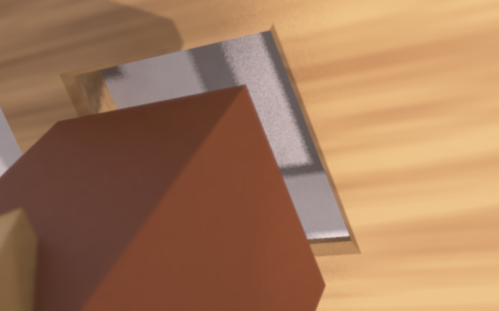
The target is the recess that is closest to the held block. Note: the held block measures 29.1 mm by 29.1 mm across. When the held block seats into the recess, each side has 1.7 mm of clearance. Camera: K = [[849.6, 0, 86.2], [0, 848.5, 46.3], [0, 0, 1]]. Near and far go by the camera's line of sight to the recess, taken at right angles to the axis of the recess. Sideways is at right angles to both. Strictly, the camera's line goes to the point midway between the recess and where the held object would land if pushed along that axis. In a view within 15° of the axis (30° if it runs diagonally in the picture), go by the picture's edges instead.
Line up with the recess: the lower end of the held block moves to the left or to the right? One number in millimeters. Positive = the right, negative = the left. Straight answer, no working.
-1
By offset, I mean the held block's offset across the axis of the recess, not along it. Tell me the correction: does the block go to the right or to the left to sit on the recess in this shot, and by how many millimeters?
To the left, 1 millimeter
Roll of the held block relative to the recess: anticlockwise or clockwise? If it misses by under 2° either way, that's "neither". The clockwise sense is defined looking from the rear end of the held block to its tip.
neither
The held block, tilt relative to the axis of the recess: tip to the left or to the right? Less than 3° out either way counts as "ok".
ok
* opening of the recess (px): [202, 159]
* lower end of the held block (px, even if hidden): [188, 196]
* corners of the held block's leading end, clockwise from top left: [67, 122], [244, 88], [319, 276], [141, 285]
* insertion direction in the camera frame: [0.47, -0.41, 0.79]
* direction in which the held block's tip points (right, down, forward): [0.47, -0.41, 0.79]
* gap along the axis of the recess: 9 mm
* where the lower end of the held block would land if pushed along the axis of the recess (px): [211, 162]
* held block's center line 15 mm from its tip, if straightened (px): [141, 263]
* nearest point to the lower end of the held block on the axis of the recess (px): [178, 193]
